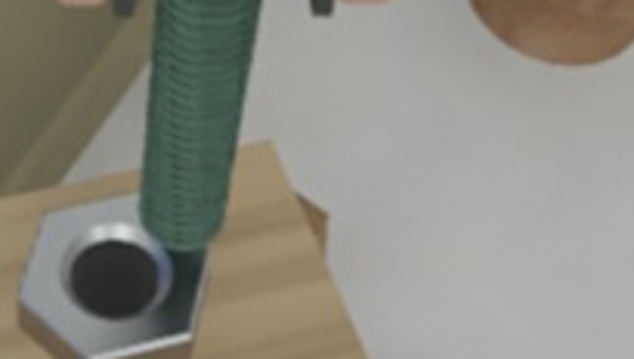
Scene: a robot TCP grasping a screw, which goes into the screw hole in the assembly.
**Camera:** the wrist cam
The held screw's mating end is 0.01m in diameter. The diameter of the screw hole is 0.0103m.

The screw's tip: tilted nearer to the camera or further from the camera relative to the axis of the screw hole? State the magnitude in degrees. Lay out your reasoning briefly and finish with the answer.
If it were straight, the screw would be seen about 34° from end-on
It's seen about 31° from end-on
Its back end leans 34 - 31 = 3° nearer to the camera, so its tip points further from the camera
=> Further, 3 degrees
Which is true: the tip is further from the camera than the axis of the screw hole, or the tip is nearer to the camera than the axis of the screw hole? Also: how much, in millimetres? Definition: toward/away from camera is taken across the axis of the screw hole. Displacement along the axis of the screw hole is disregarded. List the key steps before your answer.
Tip at (181, 213), screw hole at (115, 271)
Gap along the axis ≈ 5.1 mm
Pushed straight in, it lands at (178, 239)
Its miss has a component of 38.5 px further from the camera
Scale that way ≈ 7.62 px/mm
Offset = 38.5 / 7.62 = 5.1 mm
=> Further, 5.1 mm
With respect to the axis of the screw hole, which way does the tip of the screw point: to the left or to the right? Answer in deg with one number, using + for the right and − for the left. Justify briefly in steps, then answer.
Tip at (181, 213)
30 mm back along its center line: (202, 52)
If it were straight, that would be at (199, 40)
The difference has a component of 3.6 px to the right
At about 10.36 px/mm, that's 3.6 / 10.36 = 0.3 mm
Its back end leans asin(0.3 / 30) = 1° that way, so its tip points to the left
=> -1
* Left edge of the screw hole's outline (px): (69, 267)
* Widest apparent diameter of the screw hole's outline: 92 px
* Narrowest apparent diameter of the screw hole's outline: 79 px
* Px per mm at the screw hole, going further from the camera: 7.8
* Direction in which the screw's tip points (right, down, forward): [-0.01, 0.64, 0.77]
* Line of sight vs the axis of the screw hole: 32 degrees
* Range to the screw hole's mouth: 18.1 cm
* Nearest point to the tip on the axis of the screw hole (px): (116, 246)
